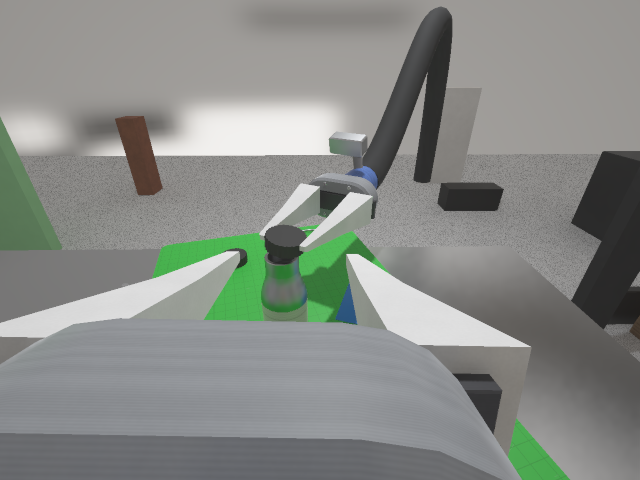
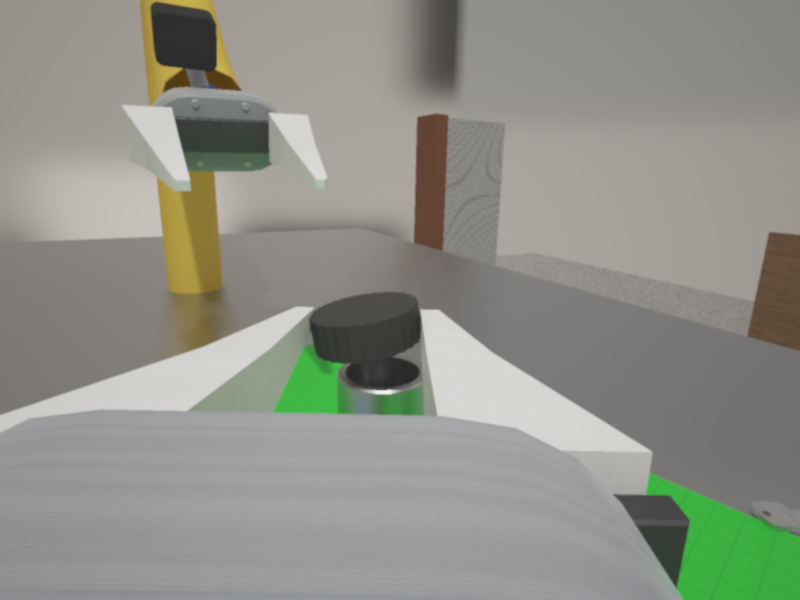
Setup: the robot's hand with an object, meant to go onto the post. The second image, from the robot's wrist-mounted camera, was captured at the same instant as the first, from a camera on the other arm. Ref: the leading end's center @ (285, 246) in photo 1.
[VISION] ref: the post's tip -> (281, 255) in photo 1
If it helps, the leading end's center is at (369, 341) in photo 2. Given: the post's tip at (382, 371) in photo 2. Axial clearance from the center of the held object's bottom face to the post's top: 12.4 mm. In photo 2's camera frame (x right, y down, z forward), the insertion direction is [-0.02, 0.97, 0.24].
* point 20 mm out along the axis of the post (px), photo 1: (280, 238)
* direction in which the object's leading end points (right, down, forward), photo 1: [-0.14, 0.84, 0.53]
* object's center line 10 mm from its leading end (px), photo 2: (365, 316)
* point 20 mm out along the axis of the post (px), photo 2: (383, 322)
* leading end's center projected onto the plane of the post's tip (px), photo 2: (369, 370)
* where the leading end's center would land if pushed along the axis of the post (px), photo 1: (285, 256)
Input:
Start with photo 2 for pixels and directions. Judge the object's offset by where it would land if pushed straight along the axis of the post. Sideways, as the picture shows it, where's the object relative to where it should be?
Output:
Too far left
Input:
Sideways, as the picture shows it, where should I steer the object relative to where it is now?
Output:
Further right
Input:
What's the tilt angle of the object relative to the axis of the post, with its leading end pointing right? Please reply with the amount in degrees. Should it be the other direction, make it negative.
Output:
9
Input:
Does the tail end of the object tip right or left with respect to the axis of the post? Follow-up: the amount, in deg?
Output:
left, 9°
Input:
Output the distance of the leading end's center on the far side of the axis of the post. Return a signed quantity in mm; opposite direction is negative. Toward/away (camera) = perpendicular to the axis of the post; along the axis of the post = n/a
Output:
0.4
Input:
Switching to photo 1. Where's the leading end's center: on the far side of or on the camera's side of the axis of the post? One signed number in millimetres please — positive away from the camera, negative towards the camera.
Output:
-3.2
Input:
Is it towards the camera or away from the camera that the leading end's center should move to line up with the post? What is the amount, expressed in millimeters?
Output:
away, 3.2 mm
